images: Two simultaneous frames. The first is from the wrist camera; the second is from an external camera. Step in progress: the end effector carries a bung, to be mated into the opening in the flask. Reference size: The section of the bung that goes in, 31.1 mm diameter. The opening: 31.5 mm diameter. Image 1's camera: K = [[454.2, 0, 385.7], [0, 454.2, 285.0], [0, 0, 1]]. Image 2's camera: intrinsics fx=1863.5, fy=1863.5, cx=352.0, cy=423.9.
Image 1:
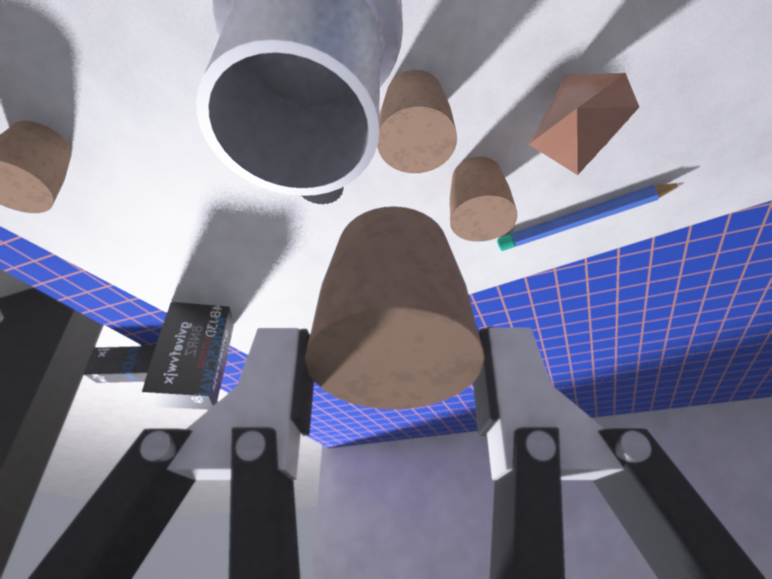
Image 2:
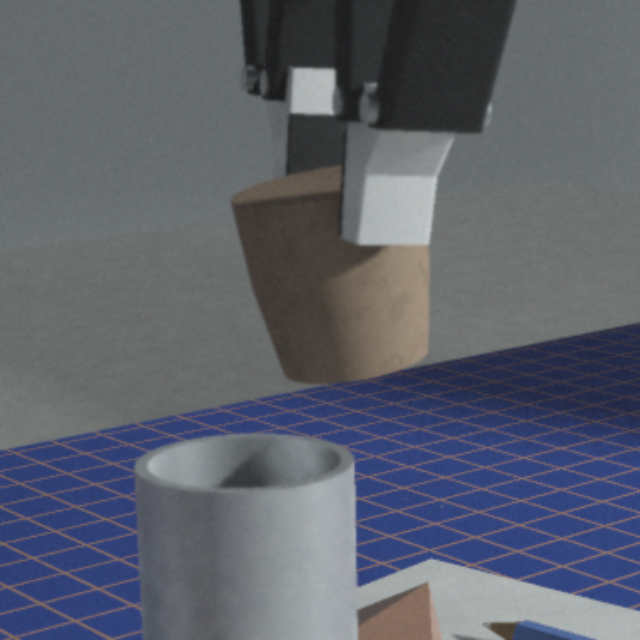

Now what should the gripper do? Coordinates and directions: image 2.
Swing the bung's rear end 8° to the right and 2° further from the camera, pivoting on its leading end. Move the bung 19.2 mm to the left and 26.8 mm nearer to the camera. Then guide it straight in.
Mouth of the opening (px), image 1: x=290, y=130
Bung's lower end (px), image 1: x=392, y=250
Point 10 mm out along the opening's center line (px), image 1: x=283, y=163
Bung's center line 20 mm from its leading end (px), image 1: x=393, y=316
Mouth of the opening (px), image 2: x=244, y=461
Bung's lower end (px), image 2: x=355, y=361
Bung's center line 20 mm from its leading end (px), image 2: x=336, y=250
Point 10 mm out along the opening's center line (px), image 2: x=242, y=401
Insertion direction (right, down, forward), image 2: [0.02, 0.97, 0.25]
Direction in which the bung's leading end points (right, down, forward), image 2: [0.16, 0.94, 0.29]
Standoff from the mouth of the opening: 10.4 mm
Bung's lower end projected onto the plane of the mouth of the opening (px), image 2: x=356, y=418
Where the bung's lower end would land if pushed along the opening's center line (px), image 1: x=392, y=218
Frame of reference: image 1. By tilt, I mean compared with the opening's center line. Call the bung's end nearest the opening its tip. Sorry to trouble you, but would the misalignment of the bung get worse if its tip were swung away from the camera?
Yes
